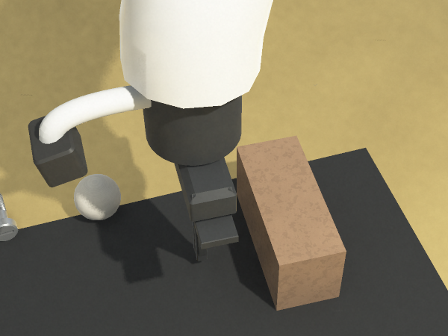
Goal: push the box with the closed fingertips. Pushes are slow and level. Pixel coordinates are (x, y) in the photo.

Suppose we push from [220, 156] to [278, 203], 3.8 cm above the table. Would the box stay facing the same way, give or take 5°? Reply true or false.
false
